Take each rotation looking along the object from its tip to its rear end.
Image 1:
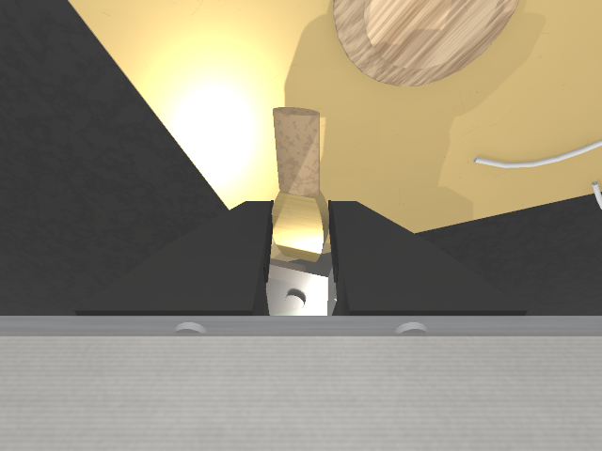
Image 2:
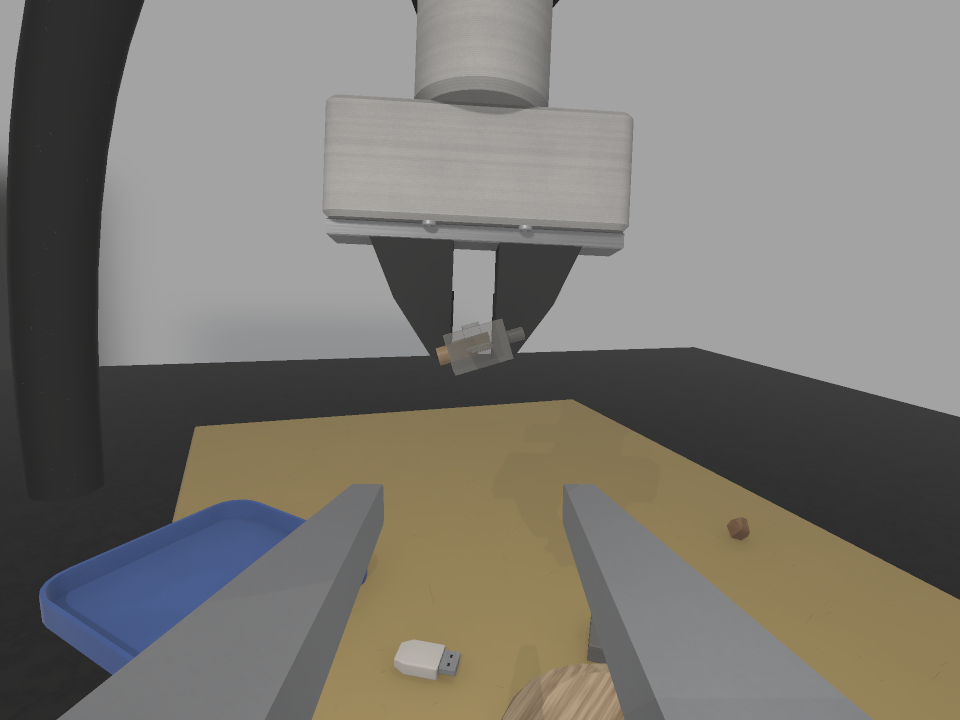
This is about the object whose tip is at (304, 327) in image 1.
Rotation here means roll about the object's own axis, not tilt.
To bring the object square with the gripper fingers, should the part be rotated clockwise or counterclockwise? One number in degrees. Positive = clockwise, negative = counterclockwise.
+18.5
